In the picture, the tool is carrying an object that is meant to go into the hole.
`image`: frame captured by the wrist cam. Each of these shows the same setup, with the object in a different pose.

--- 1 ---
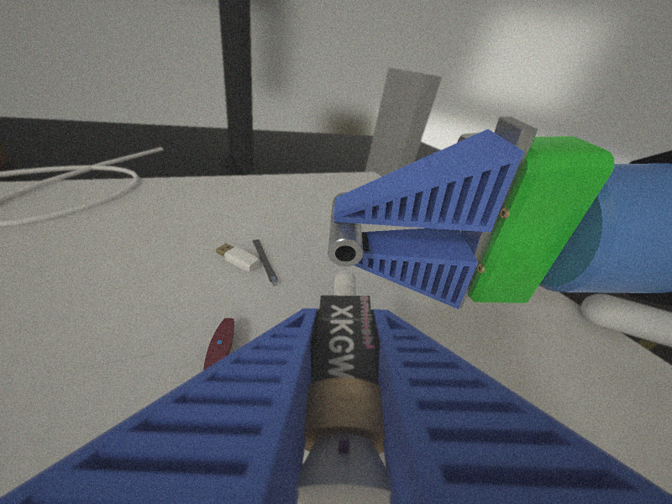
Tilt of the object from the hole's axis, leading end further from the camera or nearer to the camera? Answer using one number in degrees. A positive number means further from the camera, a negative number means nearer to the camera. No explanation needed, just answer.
0
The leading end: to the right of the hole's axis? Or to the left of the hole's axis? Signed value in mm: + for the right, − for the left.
0.0
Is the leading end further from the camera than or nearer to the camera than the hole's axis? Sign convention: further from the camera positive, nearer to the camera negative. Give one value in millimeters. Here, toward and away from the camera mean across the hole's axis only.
0.0
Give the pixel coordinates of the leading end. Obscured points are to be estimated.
(345, 277)

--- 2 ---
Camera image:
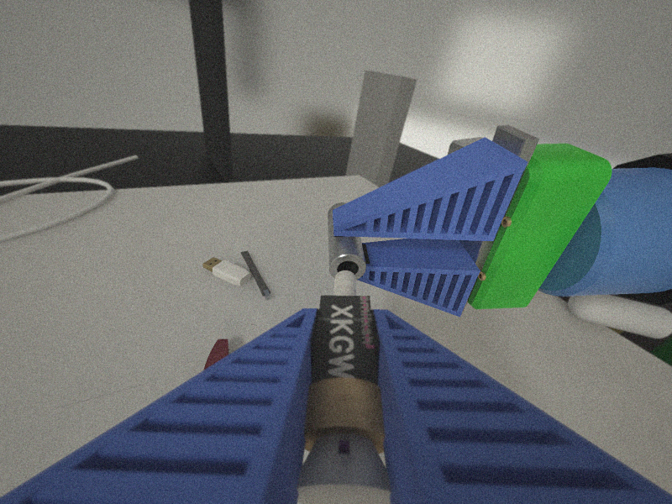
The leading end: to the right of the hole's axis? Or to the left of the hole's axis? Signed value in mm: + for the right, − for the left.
-1.5
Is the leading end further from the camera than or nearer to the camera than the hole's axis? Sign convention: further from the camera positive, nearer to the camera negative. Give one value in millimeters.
-2.5
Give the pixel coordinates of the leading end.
(345, 277)

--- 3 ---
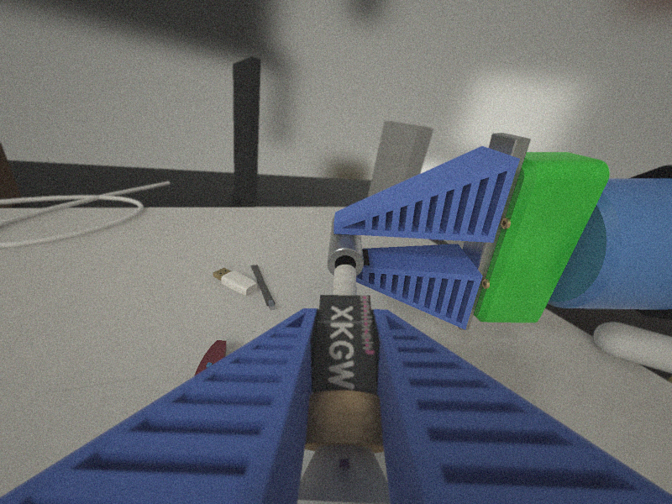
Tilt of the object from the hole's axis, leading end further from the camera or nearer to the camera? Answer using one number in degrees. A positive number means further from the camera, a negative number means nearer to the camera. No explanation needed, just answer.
-18
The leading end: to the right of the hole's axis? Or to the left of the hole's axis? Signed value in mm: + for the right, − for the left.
0.0
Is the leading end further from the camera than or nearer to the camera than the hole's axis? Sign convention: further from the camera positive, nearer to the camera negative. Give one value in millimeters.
-4.2
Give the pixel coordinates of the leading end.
(345, 271)

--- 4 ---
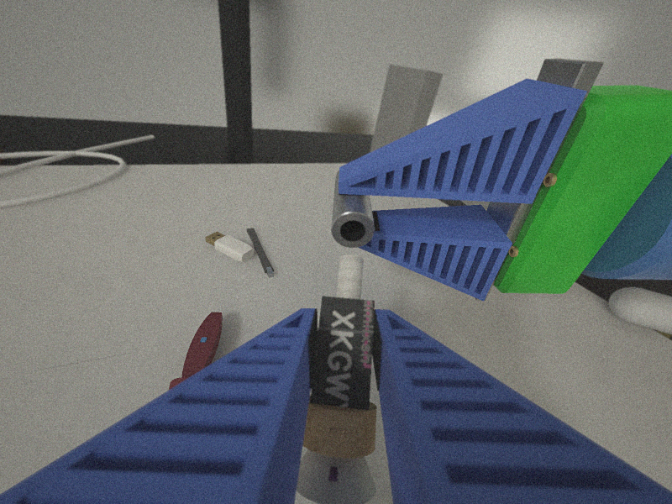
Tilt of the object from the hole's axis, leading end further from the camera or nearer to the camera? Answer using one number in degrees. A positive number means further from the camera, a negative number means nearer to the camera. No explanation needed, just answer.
-33
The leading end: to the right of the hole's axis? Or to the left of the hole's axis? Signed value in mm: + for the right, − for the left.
-0.6
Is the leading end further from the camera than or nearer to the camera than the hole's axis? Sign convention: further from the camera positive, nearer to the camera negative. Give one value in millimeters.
6.9
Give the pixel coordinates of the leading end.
(351, 258)

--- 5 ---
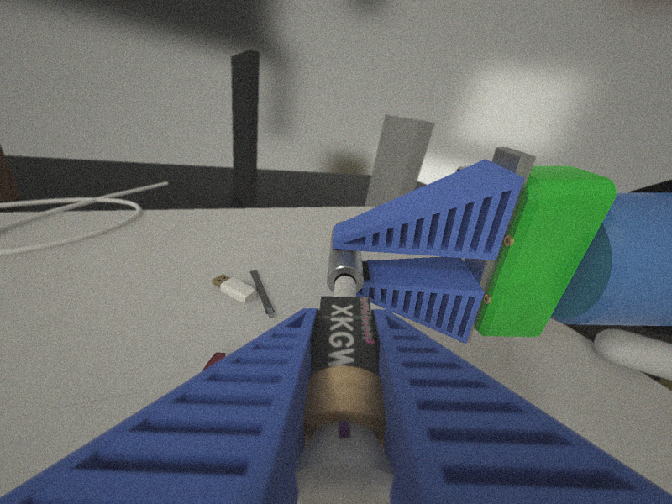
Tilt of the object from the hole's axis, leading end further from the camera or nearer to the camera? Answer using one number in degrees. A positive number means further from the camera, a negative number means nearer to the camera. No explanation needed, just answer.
0
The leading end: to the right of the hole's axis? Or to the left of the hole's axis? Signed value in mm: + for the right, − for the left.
0.0
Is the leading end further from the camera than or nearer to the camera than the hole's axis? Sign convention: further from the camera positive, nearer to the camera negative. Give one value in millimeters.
-2.6
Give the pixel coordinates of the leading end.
(345, 283)
